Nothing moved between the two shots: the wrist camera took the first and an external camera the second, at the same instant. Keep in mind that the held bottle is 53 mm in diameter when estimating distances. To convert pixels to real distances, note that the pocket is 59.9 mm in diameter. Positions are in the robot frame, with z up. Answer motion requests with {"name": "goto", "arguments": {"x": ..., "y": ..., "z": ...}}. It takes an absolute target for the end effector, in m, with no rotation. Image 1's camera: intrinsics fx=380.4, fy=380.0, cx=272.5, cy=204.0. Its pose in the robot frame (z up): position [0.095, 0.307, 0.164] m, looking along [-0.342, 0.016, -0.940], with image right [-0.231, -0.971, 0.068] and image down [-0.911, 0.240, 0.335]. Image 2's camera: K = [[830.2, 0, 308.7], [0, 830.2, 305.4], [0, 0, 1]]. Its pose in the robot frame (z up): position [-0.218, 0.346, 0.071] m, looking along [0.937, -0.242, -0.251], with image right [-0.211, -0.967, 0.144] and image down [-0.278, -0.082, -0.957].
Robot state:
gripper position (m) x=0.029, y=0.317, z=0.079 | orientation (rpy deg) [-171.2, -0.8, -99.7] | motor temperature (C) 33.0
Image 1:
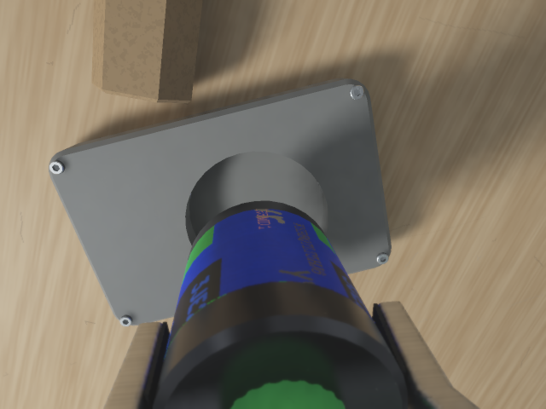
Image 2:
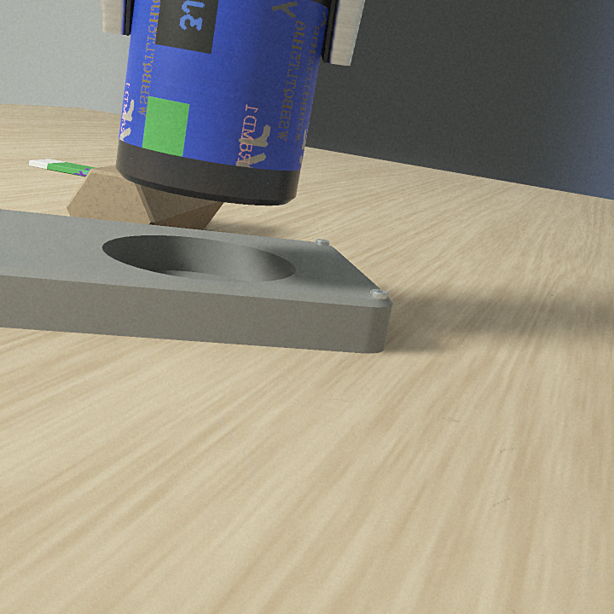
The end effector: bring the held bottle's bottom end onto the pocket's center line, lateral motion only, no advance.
{"name": "goto", "arguments": {"x": 0.037, "y": 0.315, "z": 0.079}}
